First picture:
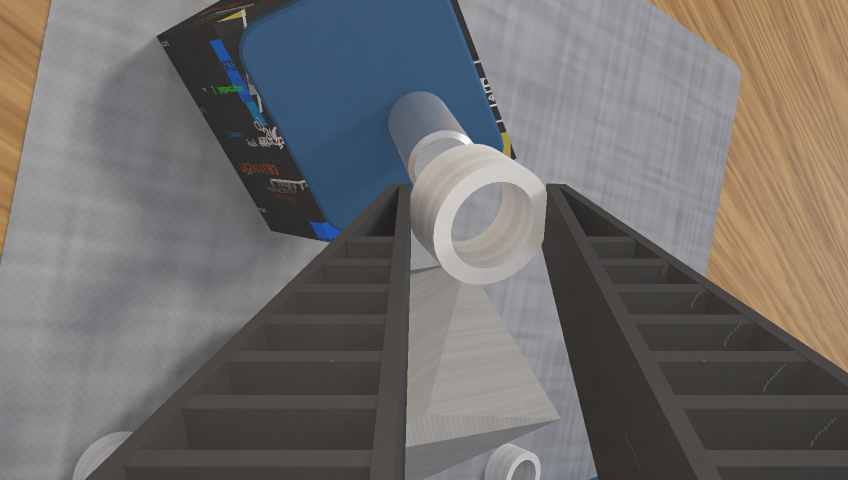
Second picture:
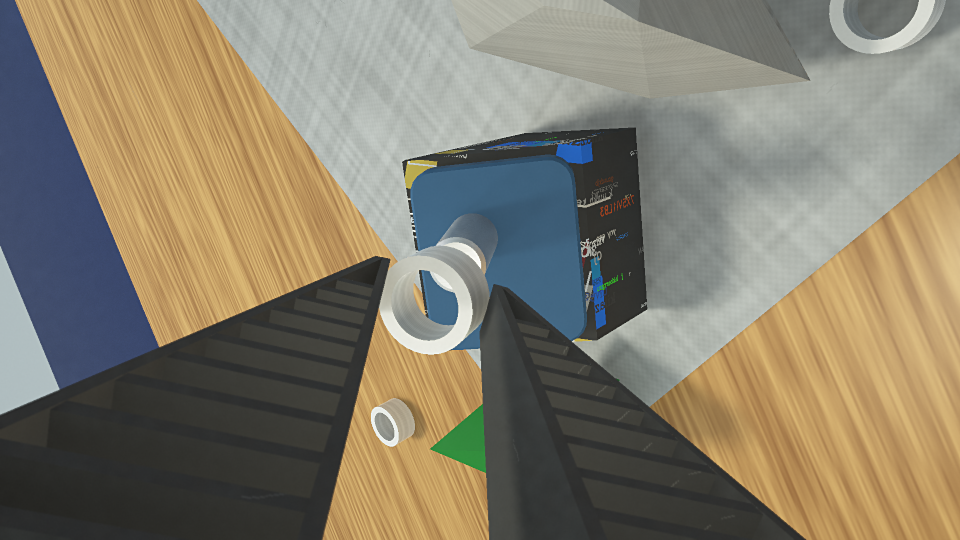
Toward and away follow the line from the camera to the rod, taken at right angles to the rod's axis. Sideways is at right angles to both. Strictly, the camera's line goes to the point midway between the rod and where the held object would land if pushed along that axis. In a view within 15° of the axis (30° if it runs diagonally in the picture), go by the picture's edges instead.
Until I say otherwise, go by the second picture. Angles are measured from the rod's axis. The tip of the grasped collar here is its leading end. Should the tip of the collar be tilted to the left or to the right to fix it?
The tip should be tilted to the left.
